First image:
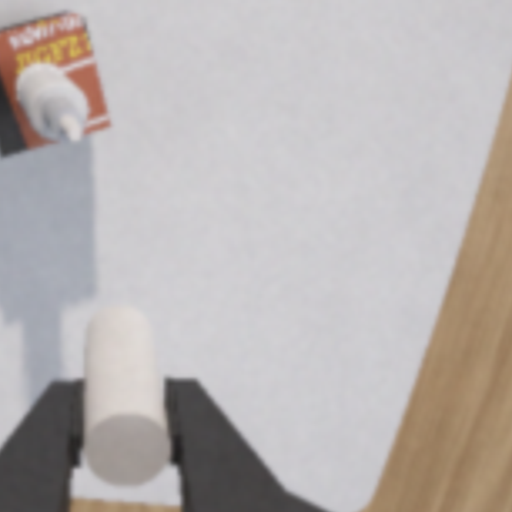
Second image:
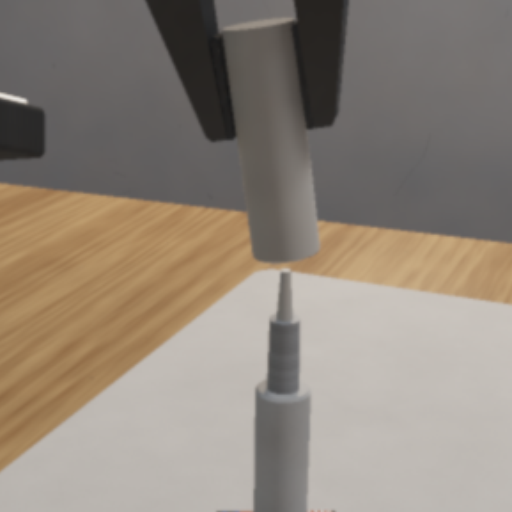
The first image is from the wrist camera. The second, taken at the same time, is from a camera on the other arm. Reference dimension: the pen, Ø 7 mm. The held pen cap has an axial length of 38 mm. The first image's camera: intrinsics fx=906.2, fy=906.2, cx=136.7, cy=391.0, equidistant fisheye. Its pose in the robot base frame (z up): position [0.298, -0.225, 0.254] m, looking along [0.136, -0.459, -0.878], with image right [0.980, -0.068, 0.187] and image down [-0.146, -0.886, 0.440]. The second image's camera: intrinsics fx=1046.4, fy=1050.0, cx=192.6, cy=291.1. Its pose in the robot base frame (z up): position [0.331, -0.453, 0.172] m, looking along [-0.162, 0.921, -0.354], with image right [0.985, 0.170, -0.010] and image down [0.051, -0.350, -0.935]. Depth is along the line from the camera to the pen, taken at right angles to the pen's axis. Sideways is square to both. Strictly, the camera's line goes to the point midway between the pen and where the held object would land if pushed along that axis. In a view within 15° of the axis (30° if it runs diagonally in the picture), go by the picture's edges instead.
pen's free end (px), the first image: (74, 134)
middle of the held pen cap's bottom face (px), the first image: (118, 336)
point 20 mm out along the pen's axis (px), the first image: (91, 158)
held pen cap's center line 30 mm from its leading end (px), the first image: (125, 422)
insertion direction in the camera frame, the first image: [-0.19, -0.44, 0.88]
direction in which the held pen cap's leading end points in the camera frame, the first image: [-0.05, -0.45, 0.89]
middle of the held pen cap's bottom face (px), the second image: (286, 253)
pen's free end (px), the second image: (285, 270)
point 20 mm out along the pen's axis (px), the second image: (288, 172)
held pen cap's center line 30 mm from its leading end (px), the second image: (264, 73)
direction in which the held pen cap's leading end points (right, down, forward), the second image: [0.14, 0.94, 0.32]
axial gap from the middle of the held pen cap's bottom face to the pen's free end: 14.4 mm
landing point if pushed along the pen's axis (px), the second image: (284, 332)
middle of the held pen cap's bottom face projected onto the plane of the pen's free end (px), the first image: (105, 305)
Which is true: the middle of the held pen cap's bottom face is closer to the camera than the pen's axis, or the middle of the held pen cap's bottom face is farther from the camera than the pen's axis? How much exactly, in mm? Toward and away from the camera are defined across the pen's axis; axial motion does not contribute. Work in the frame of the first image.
farther, 30.7 mm
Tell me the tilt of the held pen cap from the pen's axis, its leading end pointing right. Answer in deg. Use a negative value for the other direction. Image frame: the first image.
7
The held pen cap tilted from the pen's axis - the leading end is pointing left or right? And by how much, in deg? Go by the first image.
right, 7°
